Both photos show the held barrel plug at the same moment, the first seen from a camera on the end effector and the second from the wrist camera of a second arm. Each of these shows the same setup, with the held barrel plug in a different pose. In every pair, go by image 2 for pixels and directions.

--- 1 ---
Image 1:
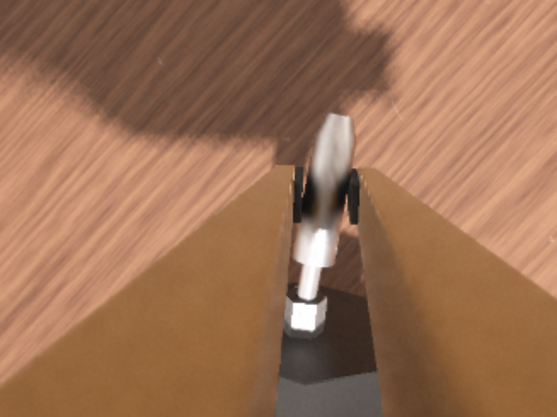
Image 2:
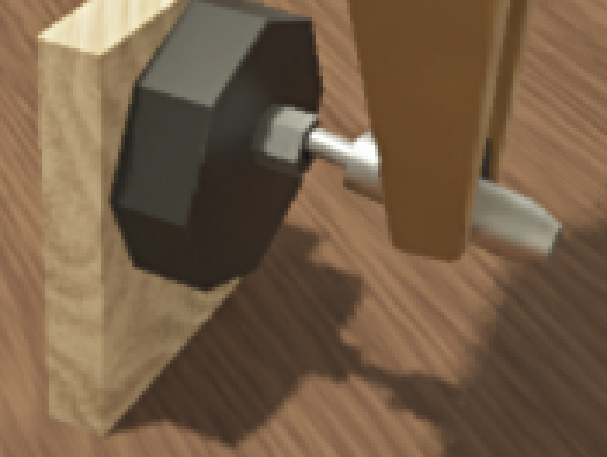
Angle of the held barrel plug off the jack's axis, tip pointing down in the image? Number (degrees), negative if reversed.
-6

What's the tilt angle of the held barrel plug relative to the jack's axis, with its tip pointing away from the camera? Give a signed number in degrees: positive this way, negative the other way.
1
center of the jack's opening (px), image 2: [309, 147]
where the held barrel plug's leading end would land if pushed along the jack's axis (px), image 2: [309, 139]

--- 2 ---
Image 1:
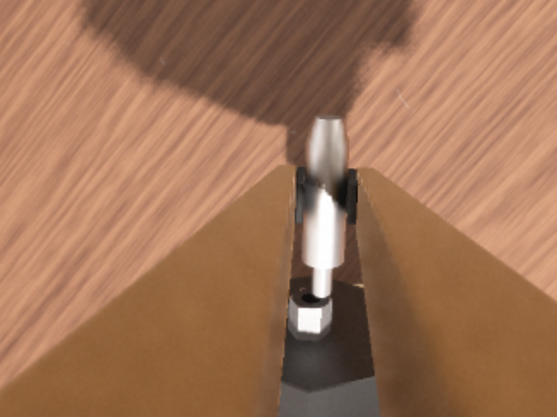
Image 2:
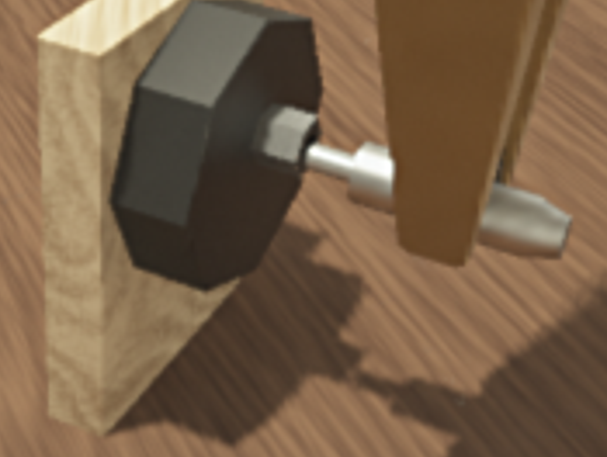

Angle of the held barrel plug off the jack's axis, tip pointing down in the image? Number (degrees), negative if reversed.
-1

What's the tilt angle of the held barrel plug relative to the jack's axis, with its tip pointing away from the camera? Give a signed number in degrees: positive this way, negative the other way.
-2
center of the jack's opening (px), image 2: [309, 147]
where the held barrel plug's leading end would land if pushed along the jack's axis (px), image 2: [303, 153]

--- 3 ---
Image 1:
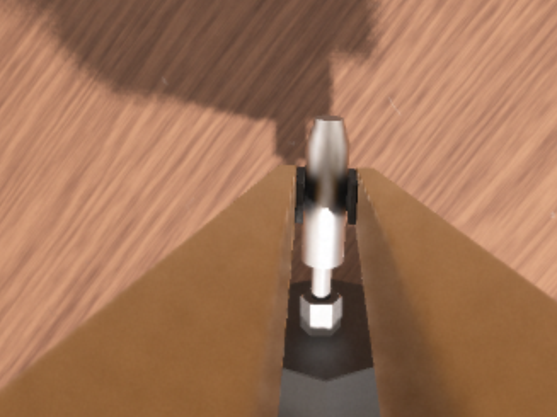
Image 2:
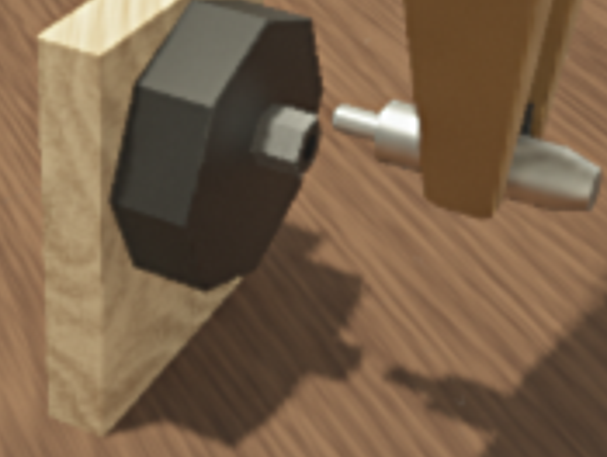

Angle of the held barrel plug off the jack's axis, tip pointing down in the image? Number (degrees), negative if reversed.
1

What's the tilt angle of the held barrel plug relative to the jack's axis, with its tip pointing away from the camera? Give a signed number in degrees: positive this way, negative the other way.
2
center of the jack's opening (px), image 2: [309, 147]
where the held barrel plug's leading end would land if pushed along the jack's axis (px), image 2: [312, 110]

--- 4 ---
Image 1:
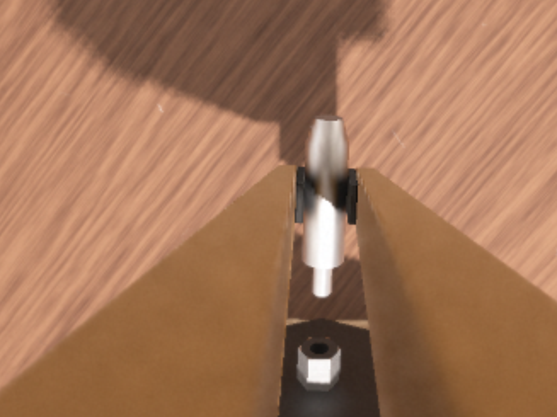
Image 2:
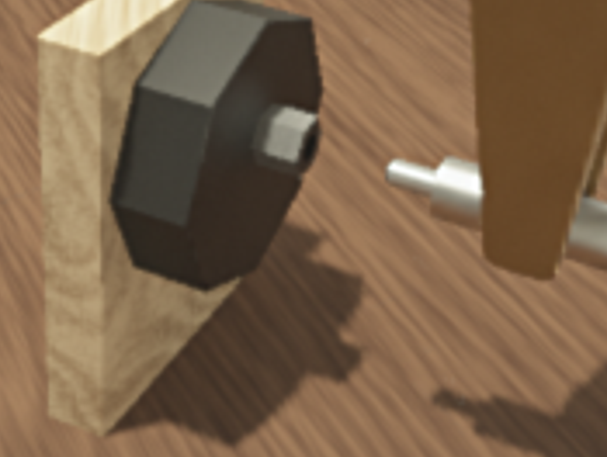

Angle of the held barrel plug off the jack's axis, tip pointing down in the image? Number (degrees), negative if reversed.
0

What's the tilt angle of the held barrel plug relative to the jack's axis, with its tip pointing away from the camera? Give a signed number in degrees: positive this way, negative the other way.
0
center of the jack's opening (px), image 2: [309, 147]
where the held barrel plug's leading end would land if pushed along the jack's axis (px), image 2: [309, 147]
